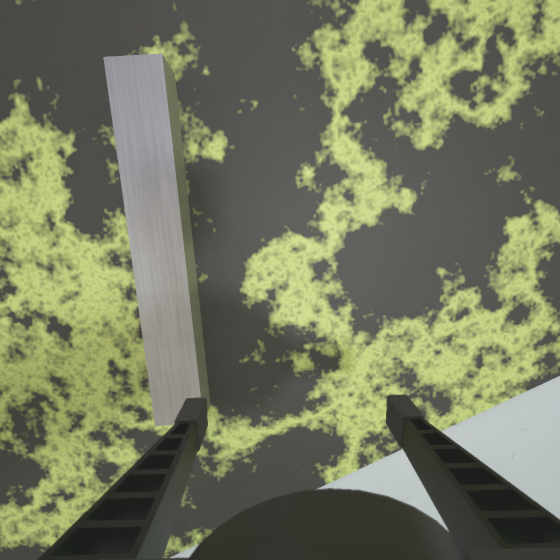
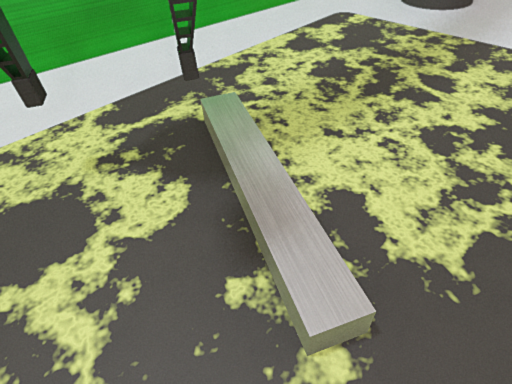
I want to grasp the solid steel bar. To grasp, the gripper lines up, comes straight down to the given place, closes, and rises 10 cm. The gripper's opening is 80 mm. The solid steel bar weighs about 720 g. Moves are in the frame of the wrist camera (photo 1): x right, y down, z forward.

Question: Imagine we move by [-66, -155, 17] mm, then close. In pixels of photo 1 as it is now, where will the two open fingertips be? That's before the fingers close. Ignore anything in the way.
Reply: [84, 87] and [244, 88]

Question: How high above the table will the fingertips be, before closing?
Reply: 6 mm

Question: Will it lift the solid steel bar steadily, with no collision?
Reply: No.
